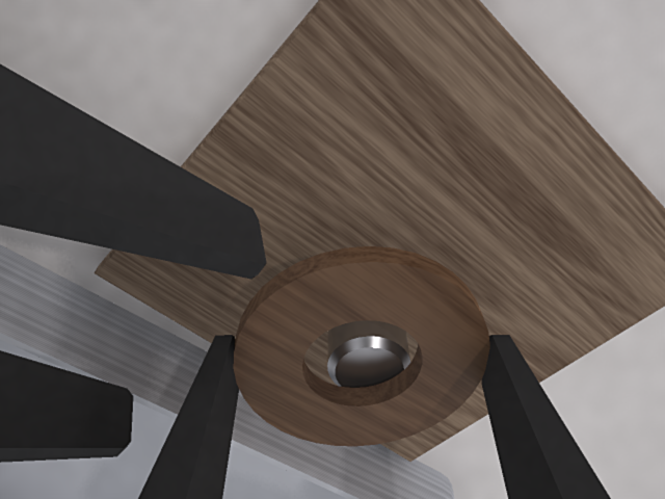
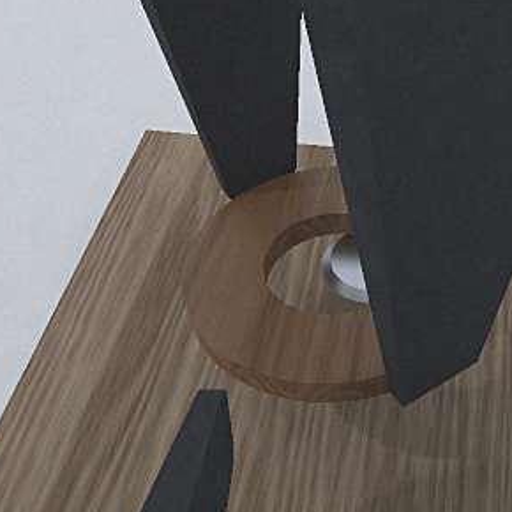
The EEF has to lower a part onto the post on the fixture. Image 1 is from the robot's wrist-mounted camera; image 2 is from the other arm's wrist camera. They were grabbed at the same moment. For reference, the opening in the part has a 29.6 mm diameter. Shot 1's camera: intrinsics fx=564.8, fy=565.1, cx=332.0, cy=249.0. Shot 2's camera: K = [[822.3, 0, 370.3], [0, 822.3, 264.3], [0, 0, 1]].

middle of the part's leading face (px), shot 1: (360, 347)
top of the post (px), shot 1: (369, 372)
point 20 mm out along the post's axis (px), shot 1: (373, 434)
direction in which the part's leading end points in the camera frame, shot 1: [-0.06, -0.56, 0.82]
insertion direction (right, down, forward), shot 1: [0.01, -0.57, 0.82]
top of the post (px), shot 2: (372, 257)
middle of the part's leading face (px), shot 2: (335, 281)
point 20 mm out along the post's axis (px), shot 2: (371, 192)
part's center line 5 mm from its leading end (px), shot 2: (334, 265)
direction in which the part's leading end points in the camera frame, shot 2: [0.04, 0.70, 0.71]
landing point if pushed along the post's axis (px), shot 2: (336, 288)
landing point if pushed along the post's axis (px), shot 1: (359, 341)
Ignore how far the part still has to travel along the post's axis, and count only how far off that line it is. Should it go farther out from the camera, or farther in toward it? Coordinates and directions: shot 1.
Farther out from the camera, 11.5 mm.
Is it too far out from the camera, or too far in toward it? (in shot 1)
Too far in toward the camera, 11.5 mm.
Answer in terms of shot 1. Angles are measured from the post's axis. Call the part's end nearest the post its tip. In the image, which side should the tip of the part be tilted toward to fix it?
Right
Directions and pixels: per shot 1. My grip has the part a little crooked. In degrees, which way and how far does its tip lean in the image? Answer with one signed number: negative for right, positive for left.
4°
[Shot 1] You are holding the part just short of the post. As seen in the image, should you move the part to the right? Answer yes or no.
Yes
